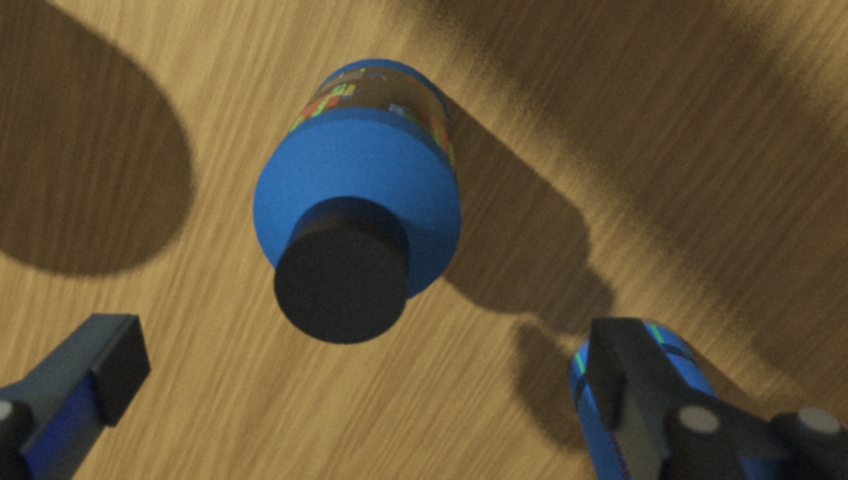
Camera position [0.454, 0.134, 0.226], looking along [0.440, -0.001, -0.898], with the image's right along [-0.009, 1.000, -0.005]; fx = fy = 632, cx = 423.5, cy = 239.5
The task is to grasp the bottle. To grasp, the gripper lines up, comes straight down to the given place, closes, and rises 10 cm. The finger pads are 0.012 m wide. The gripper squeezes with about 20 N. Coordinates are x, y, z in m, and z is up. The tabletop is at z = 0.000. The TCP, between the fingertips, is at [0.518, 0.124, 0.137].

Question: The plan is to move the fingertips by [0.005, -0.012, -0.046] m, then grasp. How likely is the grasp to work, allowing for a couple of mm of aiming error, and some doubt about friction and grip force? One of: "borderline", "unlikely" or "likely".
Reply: likely

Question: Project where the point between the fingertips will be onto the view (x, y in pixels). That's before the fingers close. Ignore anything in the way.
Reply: [332, 249]

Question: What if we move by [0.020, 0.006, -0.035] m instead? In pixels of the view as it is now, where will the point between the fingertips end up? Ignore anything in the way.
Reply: [408, 325]

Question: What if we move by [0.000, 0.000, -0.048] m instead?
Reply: [384, 226]

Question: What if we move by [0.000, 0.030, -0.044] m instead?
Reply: [512, 234]

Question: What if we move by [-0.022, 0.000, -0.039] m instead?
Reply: [379, 150]
